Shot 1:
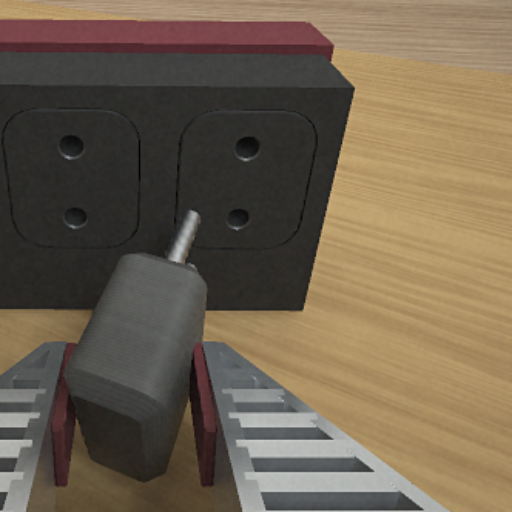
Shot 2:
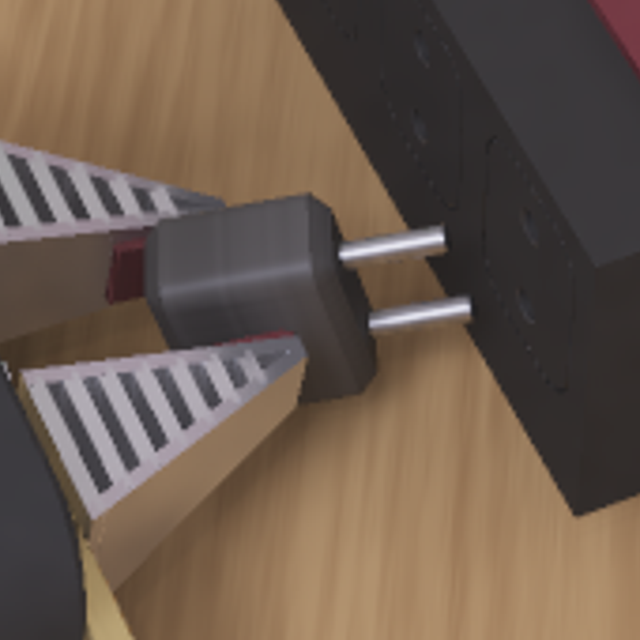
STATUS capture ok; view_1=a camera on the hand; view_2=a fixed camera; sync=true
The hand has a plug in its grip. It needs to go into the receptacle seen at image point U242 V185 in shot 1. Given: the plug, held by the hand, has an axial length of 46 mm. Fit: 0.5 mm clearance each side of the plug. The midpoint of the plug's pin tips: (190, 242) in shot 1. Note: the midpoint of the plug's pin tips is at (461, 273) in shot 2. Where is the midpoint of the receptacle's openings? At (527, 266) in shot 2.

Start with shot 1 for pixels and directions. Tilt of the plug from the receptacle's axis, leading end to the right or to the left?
Right
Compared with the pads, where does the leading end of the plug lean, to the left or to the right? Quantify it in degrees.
Right, 21°
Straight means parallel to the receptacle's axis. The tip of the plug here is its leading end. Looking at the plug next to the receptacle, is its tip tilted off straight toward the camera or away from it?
Its tip is tilted off toward the camera.
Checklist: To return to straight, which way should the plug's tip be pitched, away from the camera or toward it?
The tip should be pitched 8° away from the camera.
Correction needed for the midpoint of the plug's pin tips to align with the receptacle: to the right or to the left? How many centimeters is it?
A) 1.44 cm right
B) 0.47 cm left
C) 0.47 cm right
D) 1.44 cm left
A
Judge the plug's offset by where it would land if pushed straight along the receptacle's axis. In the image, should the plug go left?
No
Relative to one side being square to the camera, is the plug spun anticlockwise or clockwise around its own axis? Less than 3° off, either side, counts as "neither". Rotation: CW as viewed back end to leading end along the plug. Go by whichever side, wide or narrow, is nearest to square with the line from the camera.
Anticlockwise
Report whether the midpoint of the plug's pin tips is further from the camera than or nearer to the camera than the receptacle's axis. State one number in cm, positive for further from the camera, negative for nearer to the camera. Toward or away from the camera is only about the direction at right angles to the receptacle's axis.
0.90
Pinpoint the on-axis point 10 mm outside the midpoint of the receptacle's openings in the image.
(251, 210)
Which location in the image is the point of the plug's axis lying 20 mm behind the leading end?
(162, 315)
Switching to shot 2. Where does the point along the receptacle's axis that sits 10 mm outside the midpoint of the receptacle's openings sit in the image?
(466, 288)
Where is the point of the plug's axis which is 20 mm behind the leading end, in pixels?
(334, 294)
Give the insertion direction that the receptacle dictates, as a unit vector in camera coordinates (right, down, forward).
[0.91, -0.30, 0.28]
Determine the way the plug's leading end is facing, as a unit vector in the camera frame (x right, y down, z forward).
[0.97, -0.18, -0.14]
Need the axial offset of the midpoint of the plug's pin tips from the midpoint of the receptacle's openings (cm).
0.51 cm
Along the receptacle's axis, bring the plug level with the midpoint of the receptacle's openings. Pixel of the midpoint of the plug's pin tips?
(492, 262)
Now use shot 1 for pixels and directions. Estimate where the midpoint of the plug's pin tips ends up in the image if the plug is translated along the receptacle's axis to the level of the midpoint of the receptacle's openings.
(188, 229)
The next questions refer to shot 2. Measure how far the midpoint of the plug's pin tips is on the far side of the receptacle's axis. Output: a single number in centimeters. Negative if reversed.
1.68
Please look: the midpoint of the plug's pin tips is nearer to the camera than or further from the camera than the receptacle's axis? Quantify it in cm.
Further, 1.68 cm
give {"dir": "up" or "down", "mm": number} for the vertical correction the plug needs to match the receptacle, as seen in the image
{"dir": "down", "mm": 2.4}
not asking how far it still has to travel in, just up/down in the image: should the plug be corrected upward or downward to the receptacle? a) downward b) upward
a
